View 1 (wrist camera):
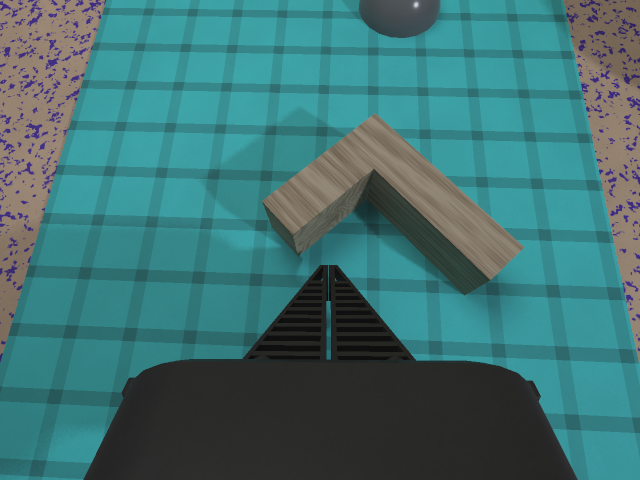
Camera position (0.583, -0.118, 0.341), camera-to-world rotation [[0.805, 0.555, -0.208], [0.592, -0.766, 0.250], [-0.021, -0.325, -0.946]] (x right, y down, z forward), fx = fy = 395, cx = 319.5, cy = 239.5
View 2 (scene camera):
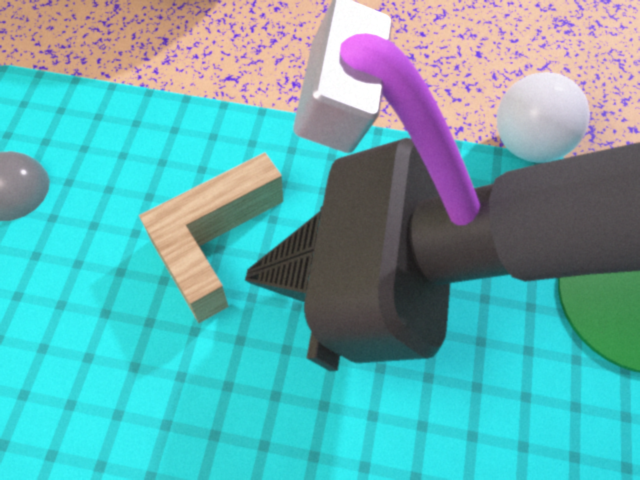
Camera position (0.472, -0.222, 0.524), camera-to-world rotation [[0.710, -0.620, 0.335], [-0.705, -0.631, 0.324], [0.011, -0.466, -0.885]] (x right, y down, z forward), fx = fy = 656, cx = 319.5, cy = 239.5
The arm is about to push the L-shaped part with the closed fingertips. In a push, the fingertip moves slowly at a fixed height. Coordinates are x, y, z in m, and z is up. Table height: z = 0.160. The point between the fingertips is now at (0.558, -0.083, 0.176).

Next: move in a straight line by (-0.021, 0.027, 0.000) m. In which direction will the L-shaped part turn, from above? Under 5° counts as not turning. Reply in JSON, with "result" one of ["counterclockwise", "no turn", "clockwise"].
{"result": "clockwise"}
